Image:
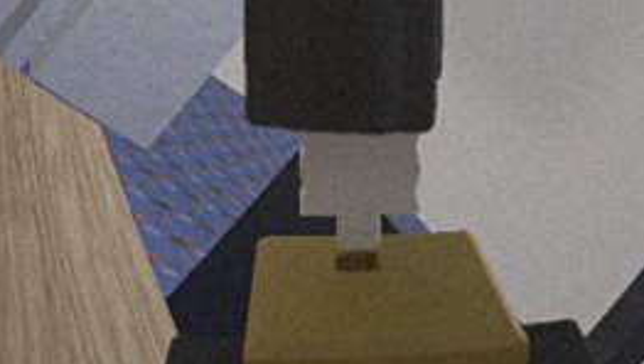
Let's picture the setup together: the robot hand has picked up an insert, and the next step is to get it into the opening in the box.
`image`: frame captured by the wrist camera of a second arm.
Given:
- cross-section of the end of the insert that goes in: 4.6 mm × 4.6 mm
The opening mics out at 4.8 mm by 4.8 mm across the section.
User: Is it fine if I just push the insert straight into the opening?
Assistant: Yes. It's lined up and straight, so slide it straight in.
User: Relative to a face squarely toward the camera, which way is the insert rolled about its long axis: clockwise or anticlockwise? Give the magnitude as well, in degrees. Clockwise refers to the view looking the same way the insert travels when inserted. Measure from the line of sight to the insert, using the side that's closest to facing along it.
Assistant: Can't tell exactly from this view: probably between 6.0° clockwise and 23.0° anticlockwise. A closer look or another angle would help.
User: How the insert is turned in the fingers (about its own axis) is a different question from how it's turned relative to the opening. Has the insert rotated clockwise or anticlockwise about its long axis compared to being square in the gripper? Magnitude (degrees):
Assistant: Hard to tell from this view: somewhere between 3.0° anticlockwise and 31.0° anticlockwise. I'd look again from closer, or from another side.
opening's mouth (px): (357, 261)
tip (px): (357, 239)
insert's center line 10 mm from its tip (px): (358, 156)
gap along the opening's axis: 2.8 mm
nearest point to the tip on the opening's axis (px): (357, 239)
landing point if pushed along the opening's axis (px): (357, 261)
